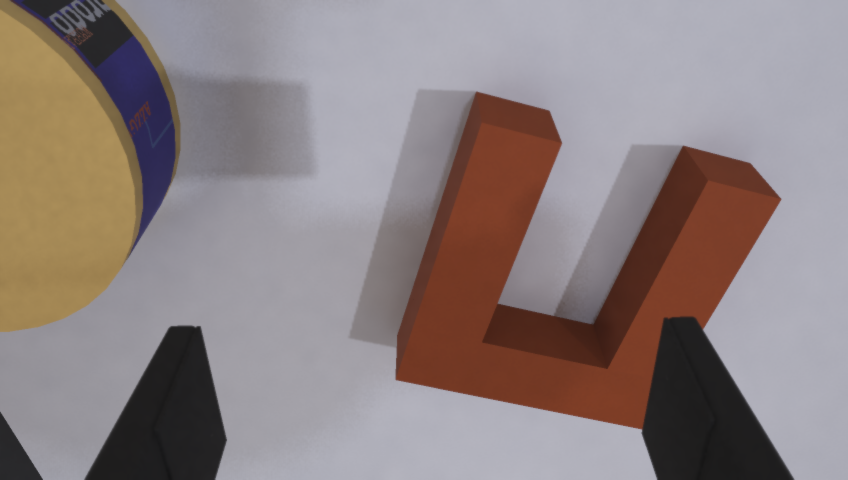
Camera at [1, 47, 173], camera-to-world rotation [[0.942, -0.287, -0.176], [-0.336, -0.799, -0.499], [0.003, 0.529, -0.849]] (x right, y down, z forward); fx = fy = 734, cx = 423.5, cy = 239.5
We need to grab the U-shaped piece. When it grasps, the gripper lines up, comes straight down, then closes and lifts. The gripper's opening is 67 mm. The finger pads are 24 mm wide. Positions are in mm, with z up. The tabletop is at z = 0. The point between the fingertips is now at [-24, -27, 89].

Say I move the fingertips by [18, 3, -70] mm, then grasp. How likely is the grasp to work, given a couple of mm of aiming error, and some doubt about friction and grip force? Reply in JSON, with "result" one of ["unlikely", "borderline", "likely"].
{"result": "borderline"}
